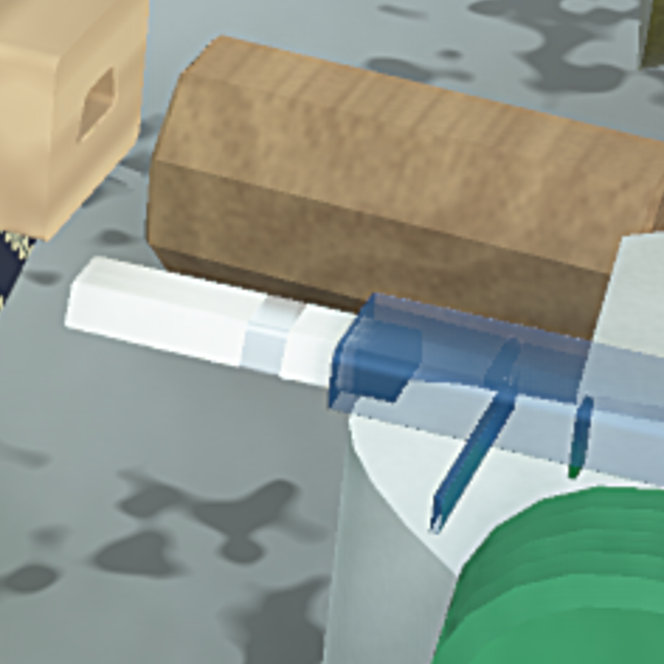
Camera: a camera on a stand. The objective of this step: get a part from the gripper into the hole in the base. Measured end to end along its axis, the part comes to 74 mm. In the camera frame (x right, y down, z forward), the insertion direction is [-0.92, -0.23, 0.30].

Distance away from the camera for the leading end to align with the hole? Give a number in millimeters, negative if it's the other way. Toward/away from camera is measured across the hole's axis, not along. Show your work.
Leading end at (82, 287), hole at (98, 102)
Gap along the axis ≈ 0.2 mm
Pushed straight in, it lands at (78, 286)
Its miss has a component of 25.2 px away from the camera
Scale that way ≈ 6.02 px/mm
Offset = 25.2 / 6.02 = 4.2 mm
So: -4.2
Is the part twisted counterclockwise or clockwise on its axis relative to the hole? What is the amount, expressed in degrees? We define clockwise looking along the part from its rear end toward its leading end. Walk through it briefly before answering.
Across its leading end, its midline runs from (81, 307) to (84, 267)
Matched to the hole, that would run from (81, 307) to (83, 268)
So it's rolled about 2° clockwise
So: 2 degrees clockwise
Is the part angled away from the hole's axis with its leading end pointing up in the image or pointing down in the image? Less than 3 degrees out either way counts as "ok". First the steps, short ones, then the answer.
Leading end at (82, 287)
20 mm back along its center line: (463, 375)
If it were straight, that would be at (459, 384)
The difference has a component of 8.9 px up in the image
At about 20.37 px/mm, that's 8.9 / 20.37 = 0.4 mm
Its rear end leans asin(0.4 / 20) = 1° that way, so its leading end points down in the image
So: ok
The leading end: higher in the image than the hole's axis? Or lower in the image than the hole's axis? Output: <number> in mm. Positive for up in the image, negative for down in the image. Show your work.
Leading end at (82, 287), hole at (98, 102)
Gap along the axis ≈ 0.2 mm
Pushed straight in, it lands at (78, 286)
Its miss has a component of 184.1 px down in the image
Scale that way ≈ 20.0 px/mm
Offset = 184.1 / 20.0 = 9.2 mm
So: -9.2
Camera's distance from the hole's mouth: 21.3 cm
